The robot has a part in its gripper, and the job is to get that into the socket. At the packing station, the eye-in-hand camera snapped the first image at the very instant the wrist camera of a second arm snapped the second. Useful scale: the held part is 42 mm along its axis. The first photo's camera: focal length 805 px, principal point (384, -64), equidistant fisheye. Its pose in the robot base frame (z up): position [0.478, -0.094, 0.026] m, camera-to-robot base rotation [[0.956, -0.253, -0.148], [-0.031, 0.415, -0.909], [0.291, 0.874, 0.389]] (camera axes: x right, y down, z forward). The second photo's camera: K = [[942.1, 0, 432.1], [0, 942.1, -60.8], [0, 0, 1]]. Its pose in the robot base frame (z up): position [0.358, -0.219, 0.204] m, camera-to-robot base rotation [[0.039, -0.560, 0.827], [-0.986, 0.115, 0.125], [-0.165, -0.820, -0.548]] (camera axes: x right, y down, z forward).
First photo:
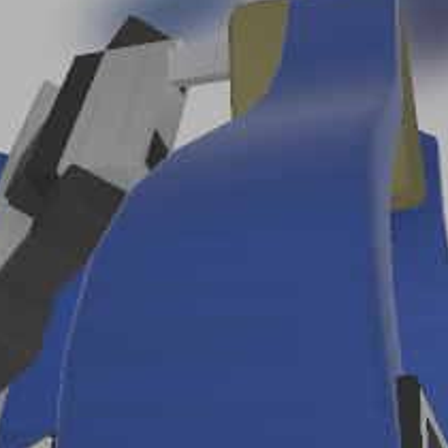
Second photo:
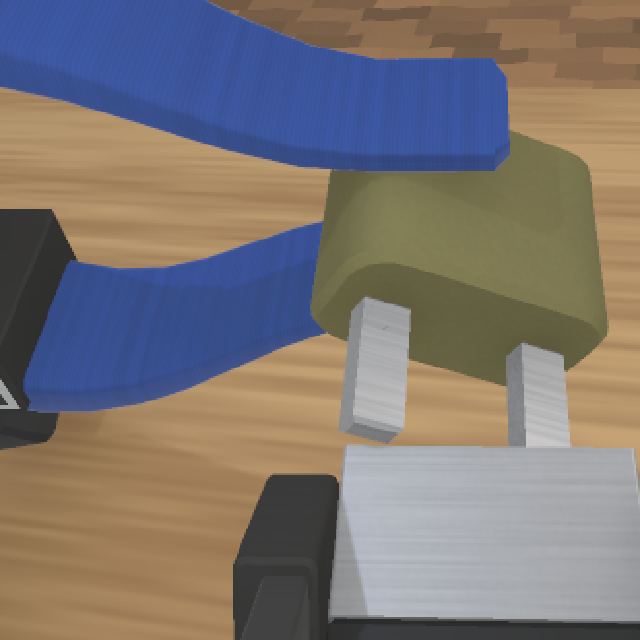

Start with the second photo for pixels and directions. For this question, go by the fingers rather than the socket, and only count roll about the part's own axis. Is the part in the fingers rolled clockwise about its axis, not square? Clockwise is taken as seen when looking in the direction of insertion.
no

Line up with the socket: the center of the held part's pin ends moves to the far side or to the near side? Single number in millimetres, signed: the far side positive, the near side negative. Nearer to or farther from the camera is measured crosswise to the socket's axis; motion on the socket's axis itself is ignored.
1

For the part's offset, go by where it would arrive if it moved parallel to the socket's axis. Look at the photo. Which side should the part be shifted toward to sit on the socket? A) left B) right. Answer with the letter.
B

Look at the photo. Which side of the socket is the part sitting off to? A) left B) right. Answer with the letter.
A

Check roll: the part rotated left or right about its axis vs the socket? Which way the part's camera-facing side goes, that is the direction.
right
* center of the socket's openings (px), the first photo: (170, 111)
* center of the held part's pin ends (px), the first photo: (170, 127)
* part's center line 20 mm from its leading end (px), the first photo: (278, 112)
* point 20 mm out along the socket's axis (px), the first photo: (275, 95)
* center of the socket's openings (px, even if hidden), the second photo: (488, 463)
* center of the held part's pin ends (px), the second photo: (458, 455)
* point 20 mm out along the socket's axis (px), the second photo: (485, 302)
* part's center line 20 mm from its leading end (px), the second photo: (460, 295)
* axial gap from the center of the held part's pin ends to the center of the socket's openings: 1 mm
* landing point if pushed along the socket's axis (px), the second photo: (458, 460)
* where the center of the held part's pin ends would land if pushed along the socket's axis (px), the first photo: (167, 127)

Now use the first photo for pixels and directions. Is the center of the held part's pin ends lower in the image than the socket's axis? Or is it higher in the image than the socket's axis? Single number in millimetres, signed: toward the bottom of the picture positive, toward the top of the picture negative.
3
